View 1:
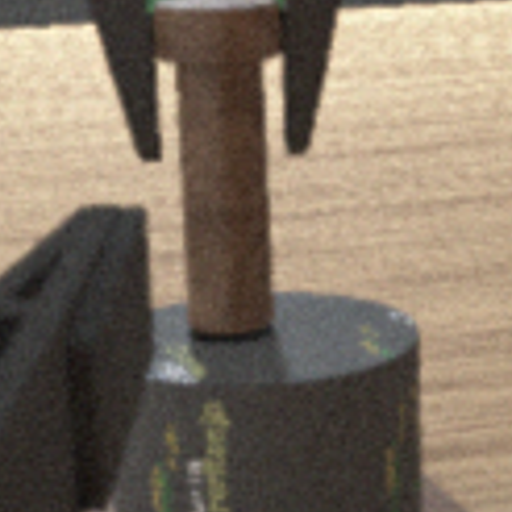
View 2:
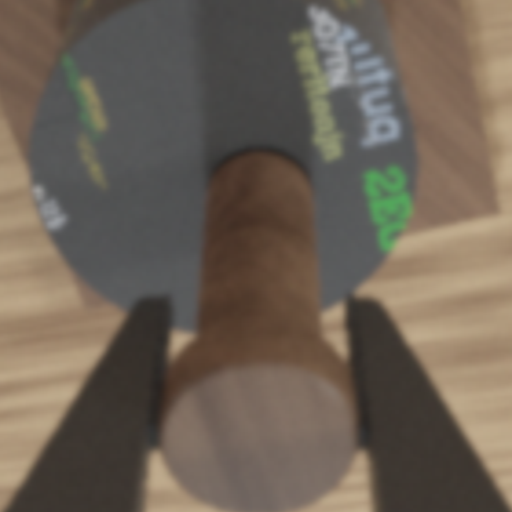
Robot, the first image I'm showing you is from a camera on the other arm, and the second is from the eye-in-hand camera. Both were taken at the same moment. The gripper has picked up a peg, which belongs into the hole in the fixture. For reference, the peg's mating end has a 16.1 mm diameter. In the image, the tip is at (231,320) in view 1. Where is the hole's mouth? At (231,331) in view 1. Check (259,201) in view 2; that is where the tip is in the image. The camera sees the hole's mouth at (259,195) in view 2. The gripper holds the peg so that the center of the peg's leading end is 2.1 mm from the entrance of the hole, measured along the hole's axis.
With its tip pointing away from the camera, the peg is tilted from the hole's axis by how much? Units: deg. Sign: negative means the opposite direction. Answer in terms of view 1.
0.0

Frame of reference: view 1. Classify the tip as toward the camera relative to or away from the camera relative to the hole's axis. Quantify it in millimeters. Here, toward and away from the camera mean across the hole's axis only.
toward, 0.1 mm
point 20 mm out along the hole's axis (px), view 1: (226,227)
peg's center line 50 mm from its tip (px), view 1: (218,54)
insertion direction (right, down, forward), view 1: [0.02, 0.97, 0.24]
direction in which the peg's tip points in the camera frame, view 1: [0.02, 0.97, 0.24]
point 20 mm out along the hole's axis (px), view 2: (259,260)
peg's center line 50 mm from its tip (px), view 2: (258,395)
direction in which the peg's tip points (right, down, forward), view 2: [0.00, -0.55, 0.84]
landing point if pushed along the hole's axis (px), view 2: (259,194)
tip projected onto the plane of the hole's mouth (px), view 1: (231,331)
